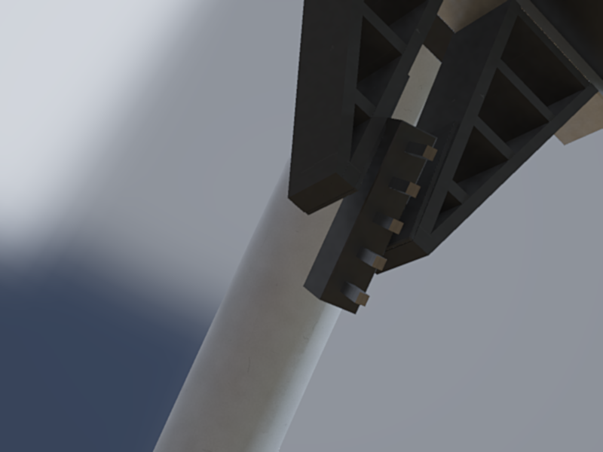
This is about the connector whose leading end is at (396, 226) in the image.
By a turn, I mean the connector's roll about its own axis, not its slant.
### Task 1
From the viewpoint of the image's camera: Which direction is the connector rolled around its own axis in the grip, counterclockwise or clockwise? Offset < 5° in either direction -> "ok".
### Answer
counterclockwise

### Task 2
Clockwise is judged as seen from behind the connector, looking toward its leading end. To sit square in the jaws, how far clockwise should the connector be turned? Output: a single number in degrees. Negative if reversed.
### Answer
-16

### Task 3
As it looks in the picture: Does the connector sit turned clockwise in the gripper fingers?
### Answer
no
